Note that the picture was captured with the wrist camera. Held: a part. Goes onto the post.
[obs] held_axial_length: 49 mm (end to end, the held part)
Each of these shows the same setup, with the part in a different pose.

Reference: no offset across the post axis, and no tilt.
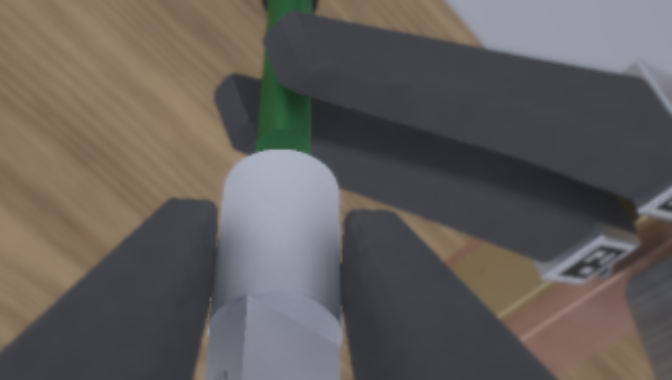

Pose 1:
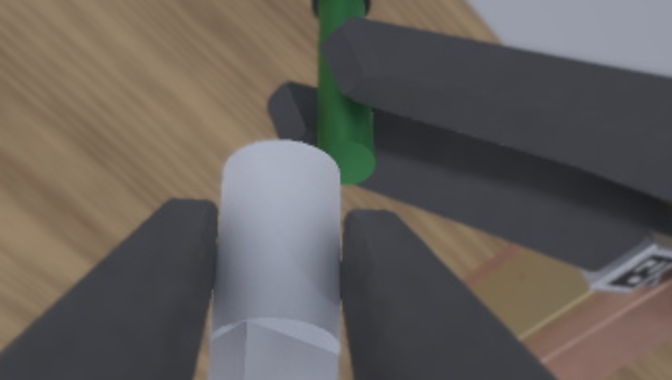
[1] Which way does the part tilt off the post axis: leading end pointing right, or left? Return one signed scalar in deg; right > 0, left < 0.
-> 0.5

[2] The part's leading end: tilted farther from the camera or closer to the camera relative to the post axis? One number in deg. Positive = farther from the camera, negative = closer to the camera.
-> -14.0

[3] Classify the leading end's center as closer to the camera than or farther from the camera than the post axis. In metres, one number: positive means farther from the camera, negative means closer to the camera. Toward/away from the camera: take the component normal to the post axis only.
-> -0.0006

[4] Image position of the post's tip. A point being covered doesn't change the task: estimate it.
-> (346, 163)

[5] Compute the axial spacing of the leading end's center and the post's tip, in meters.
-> 0.0027 m

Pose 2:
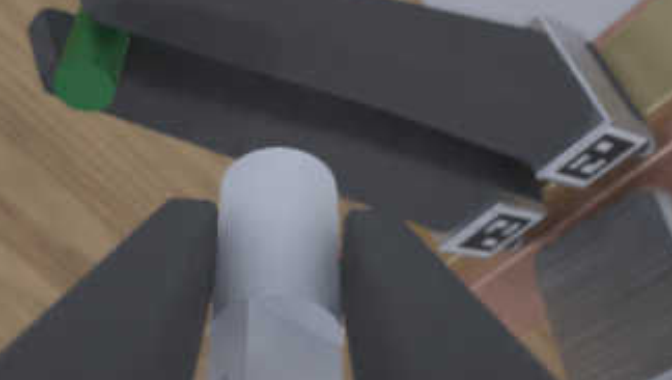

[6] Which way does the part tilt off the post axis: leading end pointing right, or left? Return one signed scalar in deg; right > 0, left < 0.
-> -1.4

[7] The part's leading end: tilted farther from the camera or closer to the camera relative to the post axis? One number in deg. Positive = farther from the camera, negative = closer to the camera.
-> -1.7

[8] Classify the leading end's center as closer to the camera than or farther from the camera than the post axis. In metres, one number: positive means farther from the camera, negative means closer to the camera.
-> 0.0103

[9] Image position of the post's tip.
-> (83, 87)

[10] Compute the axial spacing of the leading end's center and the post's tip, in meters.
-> 0.0008 m
